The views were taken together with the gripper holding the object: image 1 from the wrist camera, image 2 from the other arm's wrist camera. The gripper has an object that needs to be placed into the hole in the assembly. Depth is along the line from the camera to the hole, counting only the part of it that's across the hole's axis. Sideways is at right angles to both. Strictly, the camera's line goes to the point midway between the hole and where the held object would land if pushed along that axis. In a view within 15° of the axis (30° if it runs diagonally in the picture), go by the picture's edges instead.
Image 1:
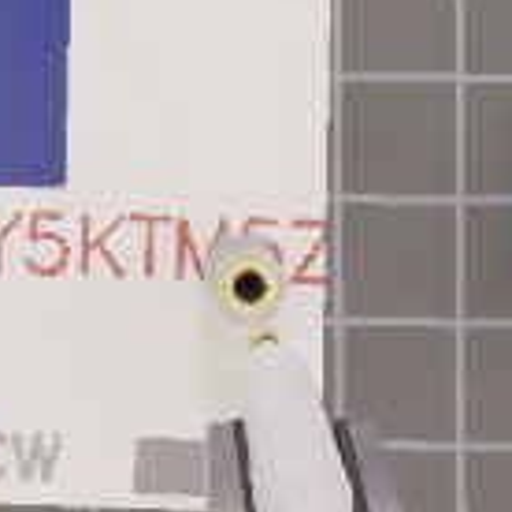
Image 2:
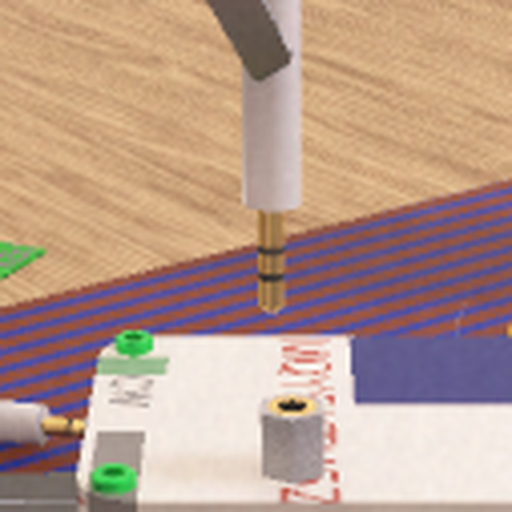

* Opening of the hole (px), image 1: (249, 286)
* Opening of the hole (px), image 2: (292, 406)
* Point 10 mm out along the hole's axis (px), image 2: (292, 336)
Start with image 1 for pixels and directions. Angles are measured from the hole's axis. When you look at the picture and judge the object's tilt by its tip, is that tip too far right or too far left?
The tip is too far right.
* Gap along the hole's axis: 13.9 mm
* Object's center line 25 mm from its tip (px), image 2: (271, 116)
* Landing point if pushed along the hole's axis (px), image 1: (249, 310)
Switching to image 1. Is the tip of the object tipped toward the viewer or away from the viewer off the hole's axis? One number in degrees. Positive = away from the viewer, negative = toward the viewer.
2
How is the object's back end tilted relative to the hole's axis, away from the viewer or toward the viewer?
Toward
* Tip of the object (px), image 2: (271, 309)
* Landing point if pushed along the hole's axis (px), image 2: (272, 406)
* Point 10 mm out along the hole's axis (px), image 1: (259, 308)
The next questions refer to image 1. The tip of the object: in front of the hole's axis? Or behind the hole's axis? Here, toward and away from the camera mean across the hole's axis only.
Behind
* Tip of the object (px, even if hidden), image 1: (264, 342)
